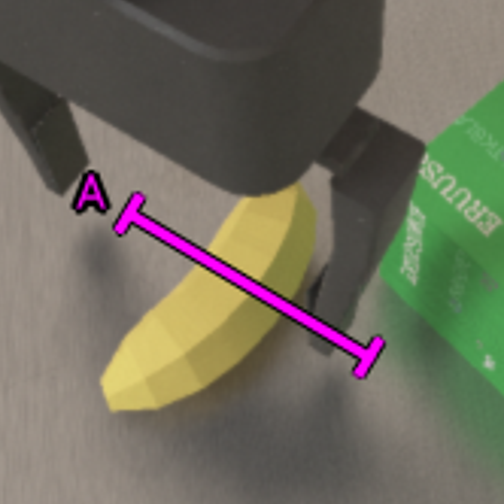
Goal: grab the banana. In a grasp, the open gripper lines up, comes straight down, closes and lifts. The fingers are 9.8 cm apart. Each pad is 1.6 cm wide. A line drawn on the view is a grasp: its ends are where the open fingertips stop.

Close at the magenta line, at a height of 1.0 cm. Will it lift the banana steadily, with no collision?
Yes
